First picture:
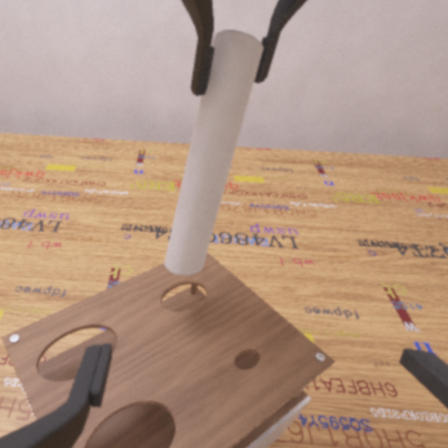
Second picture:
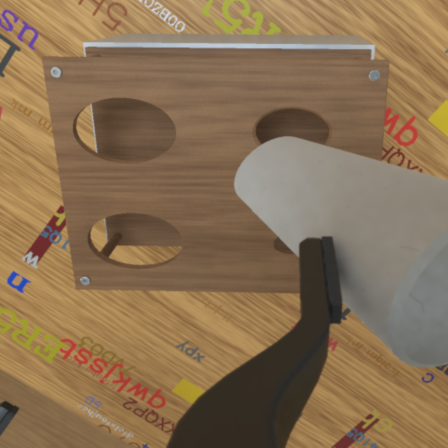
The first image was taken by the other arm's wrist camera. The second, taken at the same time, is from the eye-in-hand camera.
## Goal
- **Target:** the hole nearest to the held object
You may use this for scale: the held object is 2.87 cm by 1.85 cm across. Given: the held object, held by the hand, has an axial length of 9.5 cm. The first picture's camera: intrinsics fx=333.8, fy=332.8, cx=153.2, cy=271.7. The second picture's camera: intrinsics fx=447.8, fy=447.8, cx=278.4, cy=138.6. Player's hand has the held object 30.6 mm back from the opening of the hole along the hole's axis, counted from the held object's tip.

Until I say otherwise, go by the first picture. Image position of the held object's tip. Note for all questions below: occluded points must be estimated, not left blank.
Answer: [183, 265]
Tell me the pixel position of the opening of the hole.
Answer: [184, 295]
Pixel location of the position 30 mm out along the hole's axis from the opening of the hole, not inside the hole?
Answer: [190, 257]
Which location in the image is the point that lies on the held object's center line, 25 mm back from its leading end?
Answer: [195, 217]
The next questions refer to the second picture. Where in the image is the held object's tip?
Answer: [271, 169]
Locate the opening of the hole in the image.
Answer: [292, 133]
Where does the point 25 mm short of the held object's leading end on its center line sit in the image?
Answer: [297, 183]
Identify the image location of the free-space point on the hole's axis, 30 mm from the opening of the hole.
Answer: [293, 158]
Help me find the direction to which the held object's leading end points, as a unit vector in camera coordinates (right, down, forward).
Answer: [-0.30, -0.10, 0.95]
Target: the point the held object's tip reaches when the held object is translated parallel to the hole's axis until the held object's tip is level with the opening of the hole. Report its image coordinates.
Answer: [274, 141]
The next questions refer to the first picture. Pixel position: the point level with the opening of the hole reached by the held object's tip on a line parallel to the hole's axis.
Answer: [179, 304]
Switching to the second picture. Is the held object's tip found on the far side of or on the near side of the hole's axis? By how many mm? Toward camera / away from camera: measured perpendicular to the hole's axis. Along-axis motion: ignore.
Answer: far side, 4 mm
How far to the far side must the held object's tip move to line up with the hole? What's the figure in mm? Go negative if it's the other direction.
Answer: -4
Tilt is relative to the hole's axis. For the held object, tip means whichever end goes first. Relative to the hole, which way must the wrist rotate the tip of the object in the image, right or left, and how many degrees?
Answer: Right, 18 degrees
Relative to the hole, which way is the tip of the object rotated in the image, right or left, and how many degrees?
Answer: Left, 18 degrees
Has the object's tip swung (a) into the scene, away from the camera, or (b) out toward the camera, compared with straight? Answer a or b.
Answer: a
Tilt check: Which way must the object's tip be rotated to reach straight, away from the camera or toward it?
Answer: The tip must be rotated 12° toward the camera.
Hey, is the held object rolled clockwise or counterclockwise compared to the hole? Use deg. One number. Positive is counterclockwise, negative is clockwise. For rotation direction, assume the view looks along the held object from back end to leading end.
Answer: 31
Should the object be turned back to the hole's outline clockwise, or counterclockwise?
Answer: clockwise
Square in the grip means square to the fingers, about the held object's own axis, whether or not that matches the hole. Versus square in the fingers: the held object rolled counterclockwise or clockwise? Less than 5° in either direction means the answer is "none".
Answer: counterclockwise
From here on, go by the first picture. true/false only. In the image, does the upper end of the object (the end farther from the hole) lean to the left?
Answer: false
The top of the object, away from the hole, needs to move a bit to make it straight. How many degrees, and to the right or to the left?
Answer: 6° to the left
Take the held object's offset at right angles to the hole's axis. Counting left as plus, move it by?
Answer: -3 mm
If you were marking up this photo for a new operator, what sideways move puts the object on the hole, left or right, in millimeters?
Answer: Right, 3 mm
